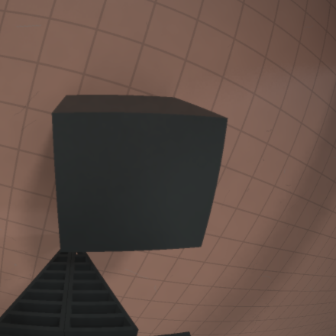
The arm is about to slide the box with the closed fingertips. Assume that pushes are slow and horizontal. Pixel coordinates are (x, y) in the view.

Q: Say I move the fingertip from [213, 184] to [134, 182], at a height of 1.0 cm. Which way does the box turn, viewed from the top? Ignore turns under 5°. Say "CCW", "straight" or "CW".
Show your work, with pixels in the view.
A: In the view, it goes mostly left.
The center of mass is at [128, 161]. Projected to the push's height, it's at [122, 147].
The push's line passes below the center of mass.
Pushing left, below the center of mass, turns it clockwise.
Answer: CW
